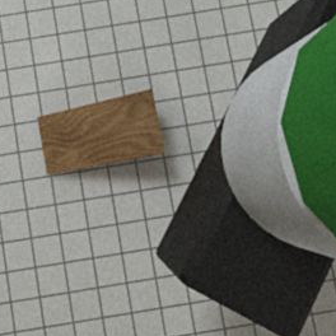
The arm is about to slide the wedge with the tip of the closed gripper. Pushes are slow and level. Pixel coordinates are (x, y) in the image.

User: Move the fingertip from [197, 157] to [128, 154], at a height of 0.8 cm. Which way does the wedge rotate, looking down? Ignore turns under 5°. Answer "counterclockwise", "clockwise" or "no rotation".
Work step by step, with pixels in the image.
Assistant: In the image, it goes mostly left.
The center of mass is at [112, 131].
The push's line passes below the center of mass.
Pushing left, below the center of mass, turns it clockwise.
Answer: clockwise
